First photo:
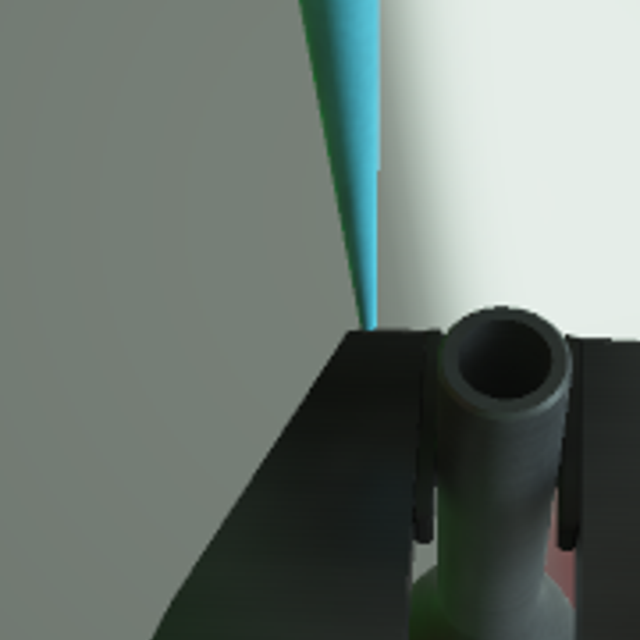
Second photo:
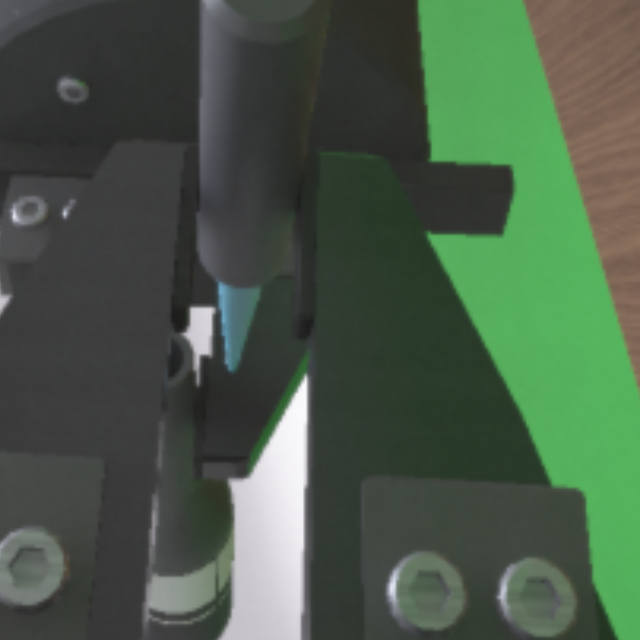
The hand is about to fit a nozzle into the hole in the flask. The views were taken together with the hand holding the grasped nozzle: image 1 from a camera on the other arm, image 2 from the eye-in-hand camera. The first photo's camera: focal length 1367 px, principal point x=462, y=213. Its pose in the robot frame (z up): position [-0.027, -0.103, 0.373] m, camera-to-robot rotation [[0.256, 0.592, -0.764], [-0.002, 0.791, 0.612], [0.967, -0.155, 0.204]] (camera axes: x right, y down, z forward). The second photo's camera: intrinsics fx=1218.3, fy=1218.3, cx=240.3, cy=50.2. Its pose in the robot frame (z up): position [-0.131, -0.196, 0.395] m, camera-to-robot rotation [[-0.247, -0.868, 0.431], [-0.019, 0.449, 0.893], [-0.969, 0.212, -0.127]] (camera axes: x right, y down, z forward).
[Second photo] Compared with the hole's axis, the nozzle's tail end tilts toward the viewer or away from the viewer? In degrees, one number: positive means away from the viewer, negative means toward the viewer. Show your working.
If it were straight, the nozzle would be seen about 25° from end-on
It's seen about 18° from end-on
Its tail end leans 25 - 18 = 7° toward the viewer, so its tip points away from the viewer
So: -7

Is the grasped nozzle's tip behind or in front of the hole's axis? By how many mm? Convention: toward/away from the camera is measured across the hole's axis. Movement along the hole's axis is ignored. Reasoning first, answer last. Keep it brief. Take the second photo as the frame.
The second photo: tip at x=232, y=367, hole at x=158, y=358
The first photo: tip at x=368, y=324, hole at x=504, y=358
Let g be the gap along the axis, d the offset away from the second photo's camera, and s the offset to the right in the second photo
s ≈ 9.6 mm
In the second photo it looks -2.2 mm out along the axis: 0.44 g + 0.9 d - 0.06 s = -2.2
In the first photo it looks 1.7 mm out along the axis: 0.55 g - 0.83 d - 0.12 s = 1.7
Solving: g = 1.4 mm, d = -2.5 mm
So: 2.5 mm in front

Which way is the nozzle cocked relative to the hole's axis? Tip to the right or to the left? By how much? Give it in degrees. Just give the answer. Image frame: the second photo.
1° left

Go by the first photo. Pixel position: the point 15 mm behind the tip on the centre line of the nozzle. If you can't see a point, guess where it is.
x=354, y=166

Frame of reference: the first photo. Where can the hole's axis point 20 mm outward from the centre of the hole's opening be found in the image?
x=517, y=175

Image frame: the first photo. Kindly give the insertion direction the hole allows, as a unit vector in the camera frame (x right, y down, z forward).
[-0.01, 0.63, 0.78]

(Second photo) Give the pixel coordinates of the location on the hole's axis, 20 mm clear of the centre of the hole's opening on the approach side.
x=150, y=282

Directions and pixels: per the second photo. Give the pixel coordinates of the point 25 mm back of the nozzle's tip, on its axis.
x=238, y=297

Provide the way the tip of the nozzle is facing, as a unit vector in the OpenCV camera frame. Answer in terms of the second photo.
[-0.03, 0.53, 0.85]

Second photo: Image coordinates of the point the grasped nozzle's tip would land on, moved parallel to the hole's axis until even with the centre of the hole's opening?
x=232, y=371

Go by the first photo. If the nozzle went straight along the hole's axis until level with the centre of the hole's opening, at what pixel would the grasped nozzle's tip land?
x=369, y=336

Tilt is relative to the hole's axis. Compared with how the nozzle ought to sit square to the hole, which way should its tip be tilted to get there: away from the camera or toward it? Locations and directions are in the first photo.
Away from the camera

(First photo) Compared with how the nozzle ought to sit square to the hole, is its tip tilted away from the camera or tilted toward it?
Toward it

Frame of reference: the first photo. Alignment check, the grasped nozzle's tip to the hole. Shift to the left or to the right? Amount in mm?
9.7 mm right

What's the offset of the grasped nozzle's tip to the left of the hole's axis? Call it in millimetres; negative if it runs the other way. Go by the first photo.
9.7
